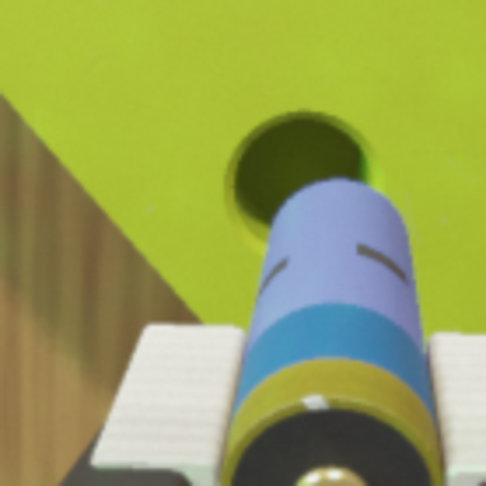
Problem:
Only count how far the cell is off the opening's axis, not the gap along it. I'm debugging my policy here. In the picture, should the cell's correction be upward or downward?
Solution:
Upward
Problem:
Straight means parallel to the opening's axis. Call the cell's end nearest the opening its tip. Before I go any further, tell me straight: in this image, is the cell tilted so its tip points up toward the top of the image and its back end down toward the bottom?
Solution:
Yes
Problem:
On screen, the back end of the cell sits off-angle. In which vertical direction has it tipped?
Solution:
Down
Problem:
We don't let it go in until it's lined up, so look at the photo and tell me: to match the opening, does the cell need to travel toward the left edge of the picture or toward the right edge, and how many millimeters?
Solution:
Toward the left edge, 3 mm
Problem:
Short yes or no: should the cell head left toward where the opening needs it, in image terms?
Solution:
Yes
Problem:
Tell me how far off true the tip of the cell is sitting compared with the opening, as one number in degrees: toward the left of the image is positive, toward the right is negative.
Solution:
-5°
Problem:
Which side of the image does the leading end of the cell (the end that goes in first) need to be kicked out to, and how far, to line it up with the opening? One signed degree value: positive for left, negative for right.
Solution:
5°
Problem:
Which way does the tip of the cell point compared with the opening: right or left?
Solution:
Right
